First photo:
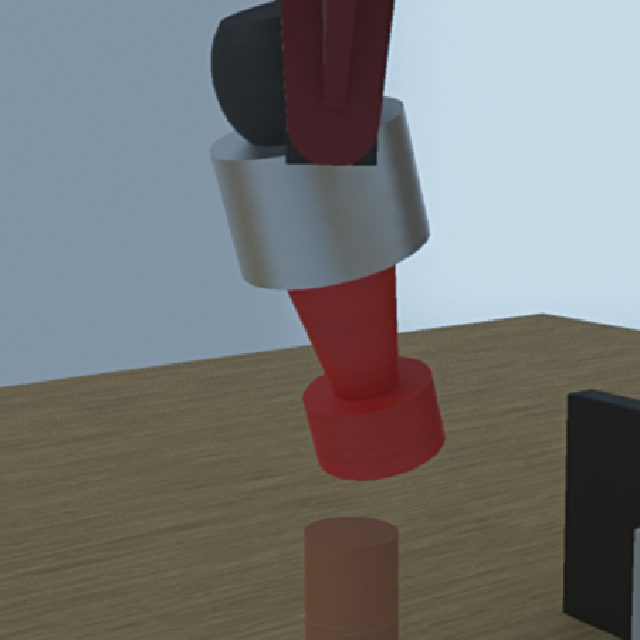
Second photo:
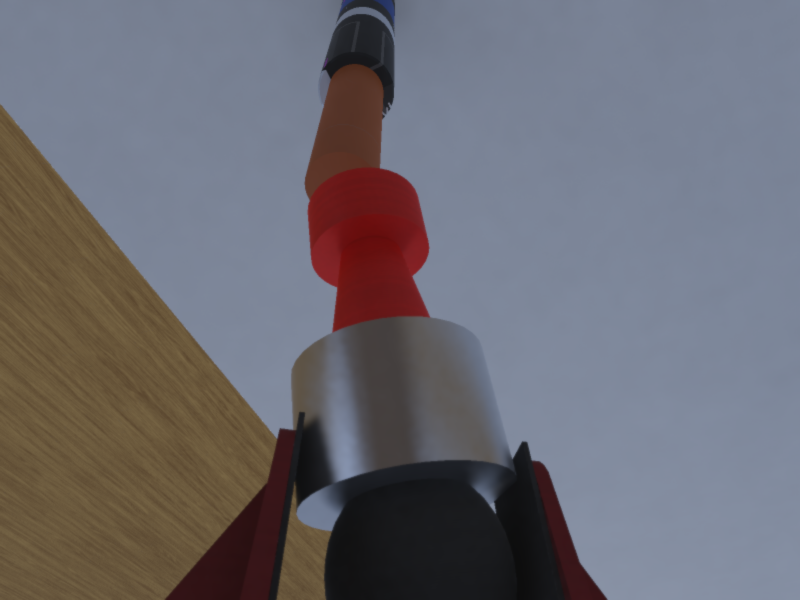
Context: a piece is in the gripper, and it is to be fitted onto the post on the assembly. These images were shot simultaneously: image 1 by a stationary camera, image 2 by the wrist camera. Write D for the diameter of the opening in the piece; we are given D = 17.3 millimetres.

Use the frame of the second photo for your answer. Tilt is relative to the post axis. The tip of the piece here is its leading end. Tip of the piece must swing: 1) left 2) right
2
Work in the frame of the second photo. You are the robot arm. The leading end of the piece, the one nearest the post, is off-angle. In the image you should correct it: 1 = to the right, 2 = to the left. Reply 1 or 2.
1
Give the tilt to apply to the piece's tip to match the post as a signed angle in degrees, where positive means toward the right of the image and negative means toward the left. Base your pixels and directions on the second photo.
+10°
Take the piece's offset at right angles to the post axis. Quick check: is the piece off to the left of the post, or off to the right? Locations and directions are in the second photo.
It's off to the right.
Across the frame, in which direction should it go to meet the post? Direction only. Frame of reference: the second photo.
left
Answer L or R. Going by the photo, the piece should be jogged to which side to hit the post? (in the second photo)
L
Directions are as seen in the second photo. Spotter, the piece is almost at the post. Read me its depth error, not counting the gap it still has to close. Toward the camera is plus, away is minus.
+4.6 mm
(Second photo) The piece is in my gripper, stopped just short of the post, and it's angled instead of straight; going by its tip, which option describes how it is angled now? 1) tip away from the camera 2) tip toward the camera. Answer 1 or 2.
2
